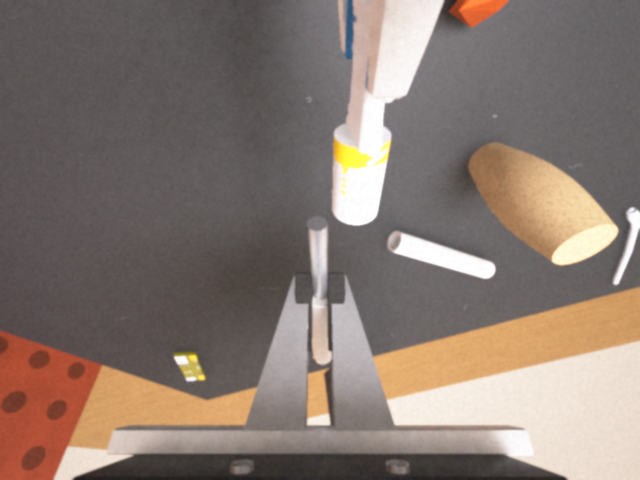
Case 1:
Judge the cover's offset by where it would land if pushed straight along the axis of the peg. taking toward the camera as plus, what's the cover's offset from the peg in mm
-2.8 mm
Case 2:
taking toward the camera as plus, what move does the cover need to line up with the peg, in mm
+2.8 mm
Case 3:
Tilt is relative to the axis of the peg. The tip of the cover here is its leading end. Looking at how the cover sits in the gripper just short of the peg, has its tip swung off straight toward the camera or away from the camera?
Its tip has swung 3° toward the camera.
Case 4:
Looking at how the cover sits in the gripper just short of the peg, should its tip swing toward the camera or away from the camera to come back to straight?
Its tip should swing 3° away from the camera.
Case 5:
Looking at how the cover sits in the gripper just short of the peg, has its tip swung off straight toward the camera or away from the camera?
Its tip has swung 3° toward the camera.
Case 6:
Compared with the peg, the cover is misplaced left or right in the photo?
Right
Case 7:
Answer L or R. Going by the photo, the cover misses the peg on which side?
R
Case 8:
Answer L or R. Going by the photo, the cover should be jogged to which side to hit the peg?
L
